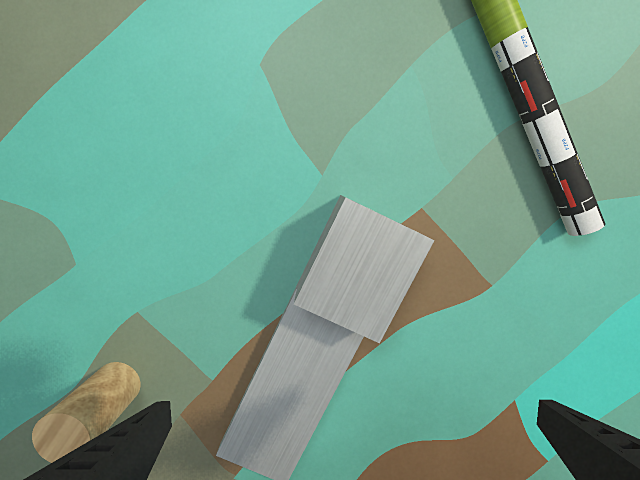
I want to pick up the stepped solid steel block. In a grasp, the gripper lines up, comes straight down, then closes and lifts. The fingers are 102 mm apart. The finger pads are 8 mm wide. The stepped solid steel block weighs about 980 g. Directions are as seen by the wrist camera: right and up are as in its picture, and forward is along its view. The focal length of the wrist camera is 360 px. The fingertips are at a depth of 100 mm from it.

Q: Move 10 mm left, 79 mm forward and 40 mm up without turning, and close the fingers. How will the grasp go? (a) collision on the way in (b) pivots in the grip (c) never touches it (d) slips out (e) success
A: b

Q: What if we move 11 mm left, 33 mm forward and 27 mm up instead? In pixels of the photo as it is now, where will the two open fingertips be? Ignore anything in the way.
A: (177, 296) and (453, 295)
